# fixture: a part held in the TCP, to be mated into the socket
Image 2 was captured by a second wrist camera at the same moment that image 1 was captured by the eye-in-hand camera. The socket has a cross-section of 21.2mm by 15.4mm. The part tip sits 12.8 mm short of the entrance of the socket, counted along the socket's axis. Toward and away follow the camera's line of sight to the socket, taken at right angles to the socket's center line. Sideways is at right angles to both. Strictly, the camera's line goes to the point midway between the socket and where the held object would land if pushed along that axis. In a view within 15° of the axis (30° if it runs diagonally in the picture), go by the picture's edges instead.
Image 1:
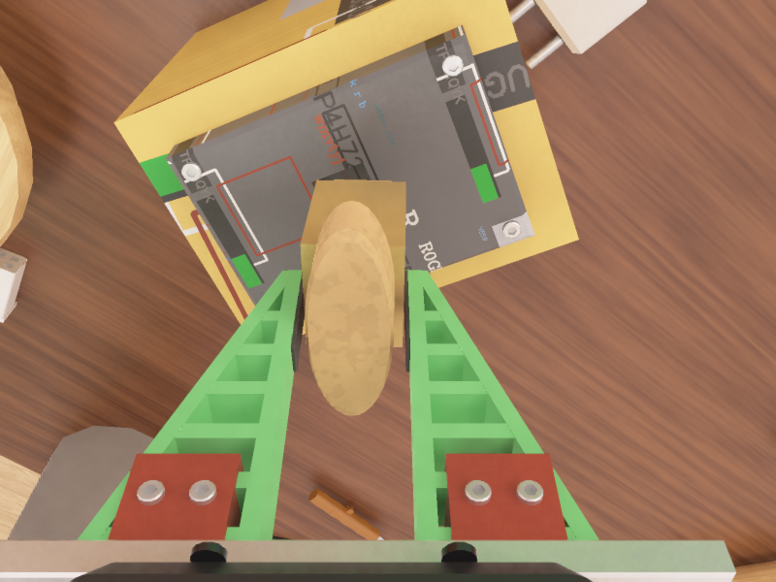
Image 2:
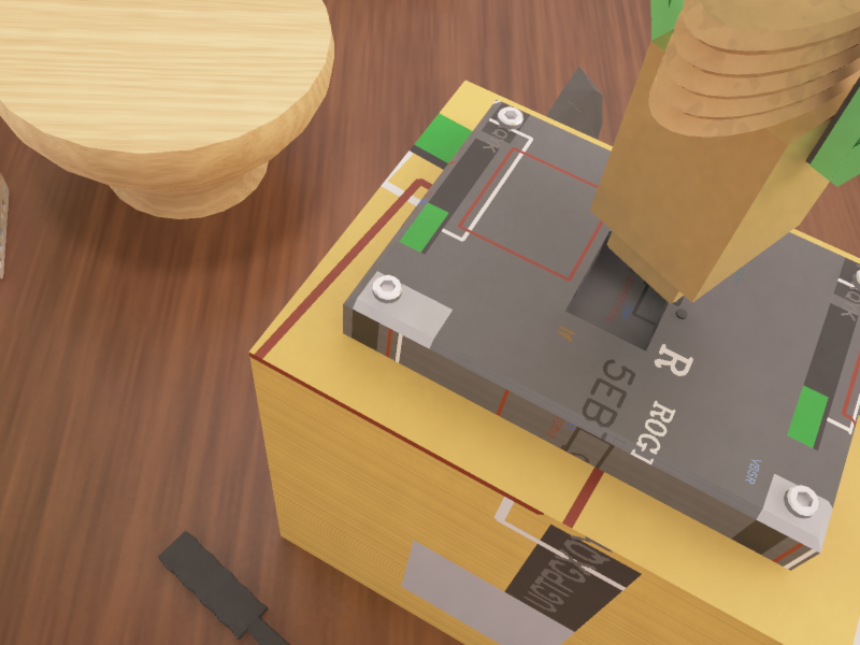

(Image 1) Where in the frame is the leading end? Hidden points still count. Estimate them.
[363, 214]

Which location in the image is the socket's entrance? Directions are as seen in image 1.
[352, 205]

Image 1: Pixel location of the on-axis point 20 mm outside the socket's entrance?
[349, 239]

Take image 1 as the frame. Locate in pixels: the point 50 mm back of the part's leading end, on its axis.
[350, 324]

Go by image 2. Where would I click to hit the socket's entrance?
[627, 288]

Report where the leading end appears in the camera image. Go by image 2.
[678, 248]

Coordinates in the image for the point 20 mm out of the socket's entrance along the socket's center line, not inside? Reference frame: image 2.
[664, 217]

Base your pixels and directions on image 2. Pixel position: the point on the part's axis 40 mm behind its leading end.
[783, 51]

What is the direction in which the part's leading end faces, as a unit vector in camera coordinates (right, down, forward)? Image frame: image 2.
[-0.08, 0.54, 0.84]

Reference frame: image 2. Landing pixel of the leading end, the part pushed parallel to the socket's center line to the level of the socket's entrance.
[653, 291]

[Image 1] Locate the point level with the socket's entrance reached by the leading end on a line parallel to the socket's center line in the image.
[364, 193]

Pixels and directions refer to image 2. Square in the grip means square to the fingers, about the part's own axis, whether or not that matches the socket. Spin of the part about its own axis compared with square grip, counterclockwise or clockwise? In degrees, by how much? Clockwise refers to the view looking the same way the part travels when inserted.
Clockwise, 1 degree

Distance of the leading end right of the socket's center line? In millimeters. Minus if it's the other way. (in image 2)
+4

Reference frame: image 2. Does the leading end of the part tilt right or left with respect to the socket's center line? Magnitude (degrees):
Right, 2 degrees

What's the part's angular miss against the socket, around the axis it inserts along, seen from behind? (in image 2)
23 degrees clockwise

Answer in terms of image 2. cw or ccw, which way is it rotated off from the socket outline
cw

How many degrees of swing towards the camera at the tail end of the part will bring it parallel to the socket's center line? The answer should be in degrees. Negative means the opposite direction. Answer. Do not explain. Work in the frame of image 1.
+1
